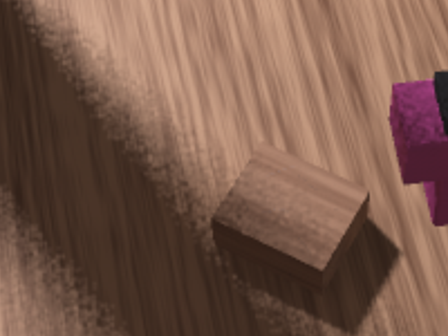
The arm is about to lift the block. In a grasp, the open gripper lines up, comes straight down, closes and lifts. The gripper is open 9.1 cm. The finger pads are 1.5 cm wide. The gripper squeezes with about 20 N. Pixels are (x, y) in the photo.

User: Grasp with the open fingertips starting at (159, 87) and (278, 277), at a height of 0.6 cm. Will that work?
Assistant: No
